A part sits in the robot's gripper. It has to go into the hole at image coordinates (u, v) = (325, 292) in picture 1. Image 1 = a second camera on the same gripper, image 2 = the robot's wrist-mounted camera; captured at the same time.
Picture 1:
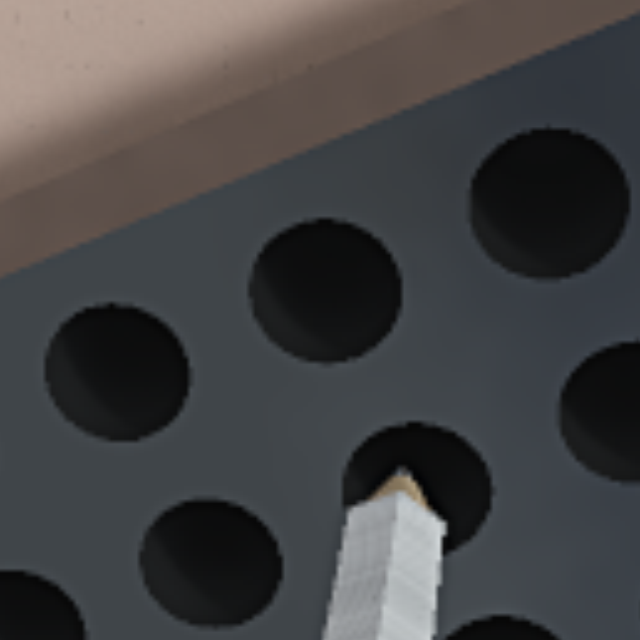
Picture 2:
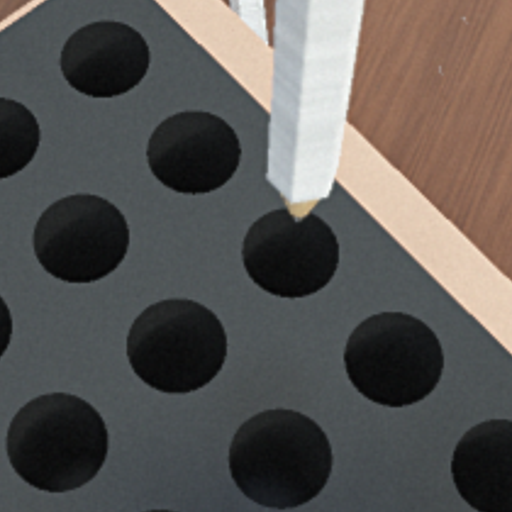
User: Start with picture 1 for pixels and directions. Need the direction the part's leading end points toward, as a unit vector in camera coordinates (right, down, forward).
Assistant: [0.21, -0.36, 0.91]
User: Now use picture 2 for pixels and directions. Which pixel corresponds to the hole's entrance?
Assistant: (290, 252)
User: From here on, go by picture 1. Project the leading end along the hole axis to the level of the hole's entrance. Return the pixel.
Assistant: (416, 333)
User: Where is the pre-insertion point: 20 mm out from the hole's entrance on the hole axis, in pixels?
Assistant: (310, 360)
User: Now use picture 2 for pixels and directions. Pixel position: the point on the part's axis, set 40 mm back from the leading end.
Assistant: (315, 52)
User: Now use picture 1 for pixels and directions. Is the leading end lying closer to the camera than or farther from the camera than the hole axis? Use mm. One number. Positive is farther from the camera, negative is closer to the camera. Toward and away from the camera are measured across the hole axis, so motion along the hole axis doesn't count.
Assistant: 3.0
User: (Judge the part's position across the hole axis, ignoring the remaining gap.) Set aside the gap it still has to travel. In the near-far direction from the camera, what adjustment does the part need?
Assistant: Move it nearer the camera.
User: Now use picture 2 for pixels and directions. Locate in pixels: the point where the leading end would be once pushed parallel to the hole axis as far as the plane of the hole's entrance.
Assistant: (284, 311)
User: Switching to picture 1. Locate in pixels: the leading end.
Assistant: (403, 473)
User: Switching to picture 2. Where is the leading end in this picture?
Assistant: (297, 218)
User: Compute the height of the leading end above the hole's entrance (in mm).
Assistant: 35.8 mm
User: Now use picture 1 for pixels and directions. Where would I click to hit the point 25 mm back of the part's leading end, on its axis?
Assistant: (383, 607)
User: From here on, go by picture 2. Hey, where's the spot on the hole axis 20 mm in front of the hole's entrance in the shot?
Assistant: (298, 199)
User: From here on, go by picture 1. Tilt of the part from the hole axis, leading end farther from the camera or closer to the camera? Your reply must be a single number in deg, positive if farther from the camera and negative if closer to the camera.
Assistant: -1
